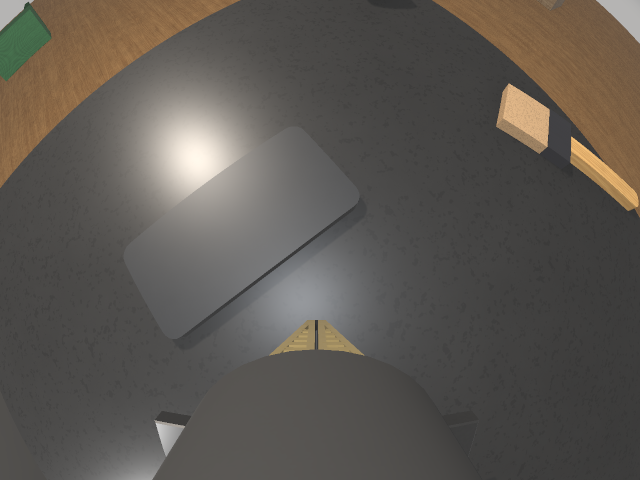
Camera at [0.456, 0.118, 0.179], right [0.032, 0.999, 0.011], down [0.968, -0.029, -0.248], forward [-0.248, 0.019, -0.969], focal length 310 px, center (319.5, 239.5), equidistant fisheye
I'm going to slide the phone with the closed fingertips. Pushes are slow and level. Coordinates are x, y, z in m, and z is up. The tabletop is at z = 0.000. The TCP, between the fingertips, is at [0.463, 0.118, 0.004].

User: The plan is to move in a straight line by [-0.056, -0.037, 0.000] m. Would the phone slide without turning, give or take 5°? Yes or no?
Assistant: No

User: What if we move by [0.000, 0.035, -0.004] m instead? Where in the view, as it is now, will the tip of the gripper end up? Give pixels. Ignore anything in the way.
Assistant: [376, 325]
